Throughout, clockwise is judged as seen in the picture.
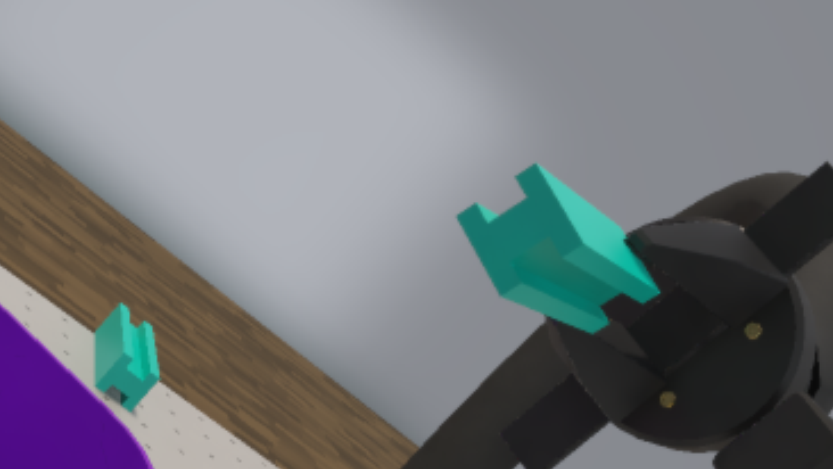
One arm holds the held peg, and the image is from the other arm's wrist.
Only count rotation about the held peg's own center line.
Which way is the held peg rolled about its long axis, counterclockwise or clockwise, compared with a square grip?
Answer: clockwise
